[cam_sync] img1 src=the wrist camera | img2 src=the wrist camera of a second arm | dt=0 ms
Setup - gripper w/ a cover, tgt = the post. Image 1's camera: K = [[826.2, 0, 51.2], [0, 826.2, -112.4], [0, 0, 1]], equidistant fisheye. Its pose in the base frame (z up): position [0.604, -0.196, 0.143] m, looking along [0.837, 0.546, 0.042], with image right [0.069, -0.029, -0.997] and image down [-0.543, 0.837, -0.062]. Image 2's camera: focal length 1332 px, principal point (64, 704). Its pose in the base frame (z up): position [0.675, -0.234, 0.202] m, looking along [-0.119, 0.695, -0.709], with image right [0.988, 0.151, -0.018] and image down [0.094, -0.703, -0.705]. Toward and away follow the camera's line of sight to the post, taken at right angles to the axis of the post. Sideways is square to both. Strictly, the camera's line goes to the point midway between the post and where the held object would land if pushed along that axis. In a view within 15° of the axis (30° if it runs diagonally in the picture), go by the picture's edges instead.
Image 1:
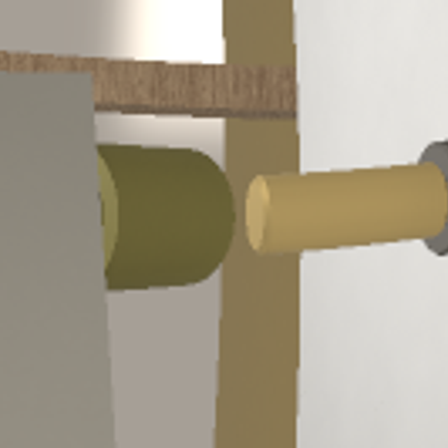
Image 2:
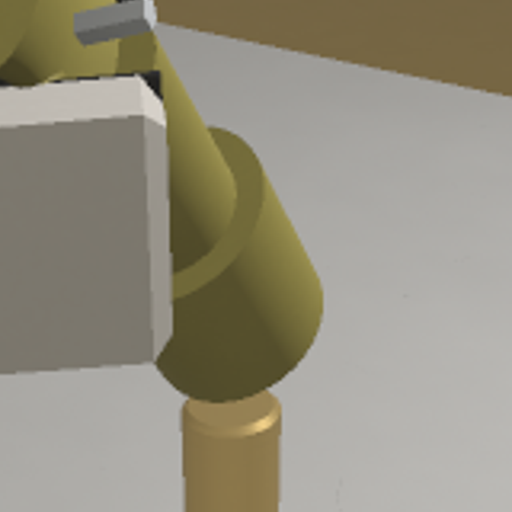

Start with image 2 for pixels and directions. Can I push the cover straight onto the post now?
No. Tilt the cover's tail end 19 deg to the right and 29 deg away from the viewer, pivoting on its leading end. Move the cover 0.8 mm to the left. Then push it straight on.
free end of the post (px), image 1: (254, 215)
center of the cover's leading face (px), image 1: (184, 217)
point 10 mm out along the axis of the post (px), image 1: (186, 219)
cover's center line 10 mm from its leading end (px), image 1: (131, 217)
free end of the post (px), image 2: (230, 403)
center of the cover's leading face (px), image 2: (237, 322)
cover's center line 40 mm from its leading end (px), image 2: (83, 83)
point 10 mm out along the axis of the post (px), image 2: (230, 326)
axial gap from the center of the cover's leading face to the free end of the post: 10.1 mm
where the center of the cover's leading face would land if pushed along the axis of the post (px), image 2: (237, 401)
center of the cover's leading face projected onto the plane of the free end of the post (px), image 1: (253, 213)
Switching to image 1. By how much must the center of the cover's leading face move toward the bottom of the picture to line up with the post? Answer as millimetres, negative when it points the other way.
0.3
